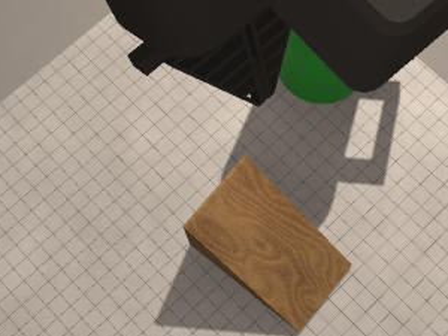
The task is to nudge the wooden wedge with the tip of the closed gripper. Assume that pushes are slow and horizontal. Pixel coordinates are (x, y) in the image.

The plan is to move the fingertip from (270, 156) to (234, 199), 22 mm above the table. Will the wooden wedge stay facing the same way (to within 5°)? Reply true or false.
false
